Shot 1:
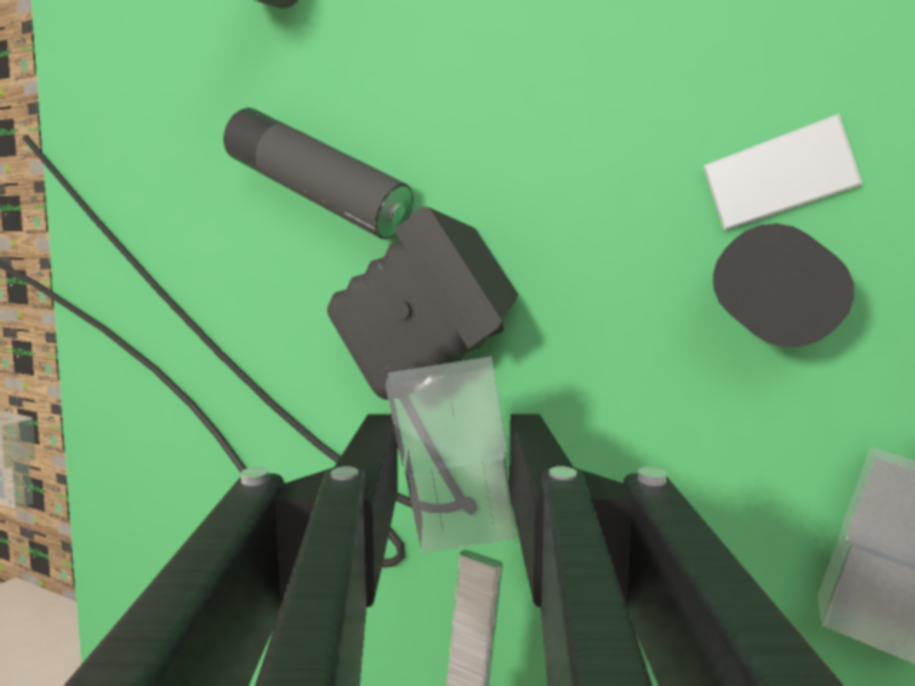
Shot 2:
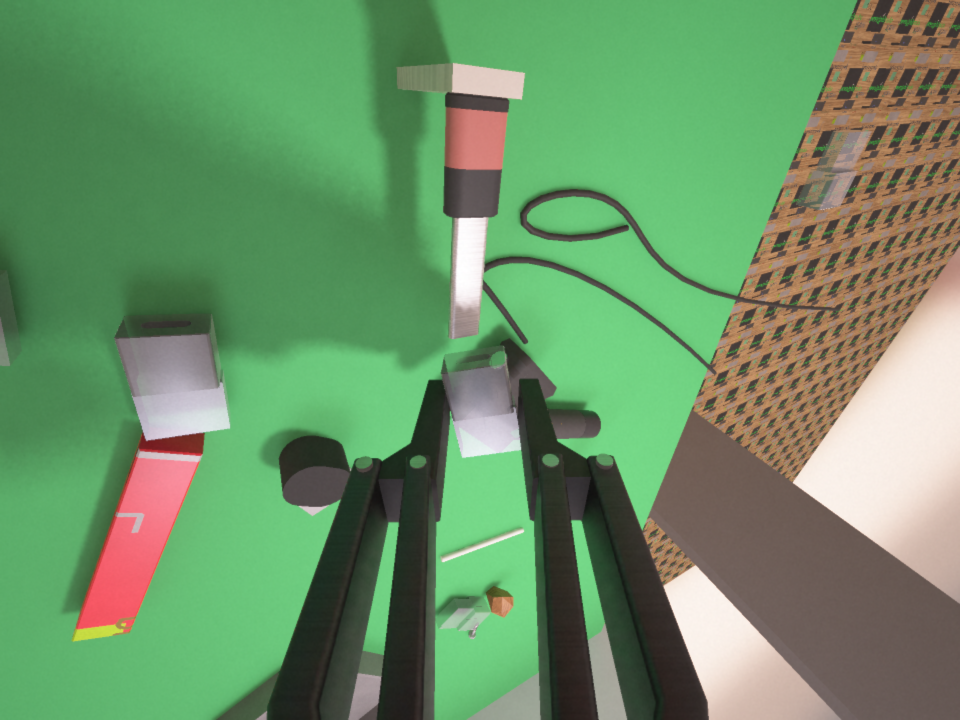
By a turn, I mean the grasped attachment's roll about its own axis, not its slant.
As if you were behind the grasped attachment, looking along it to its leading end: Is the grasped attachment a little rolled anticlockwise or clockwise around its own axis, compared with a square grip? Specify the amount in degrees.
0°
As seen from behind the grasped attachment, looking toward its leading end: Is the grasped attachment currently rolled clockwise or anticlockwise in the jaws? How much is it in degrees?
0°
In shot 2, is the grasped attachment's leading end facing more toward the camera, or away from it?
toward
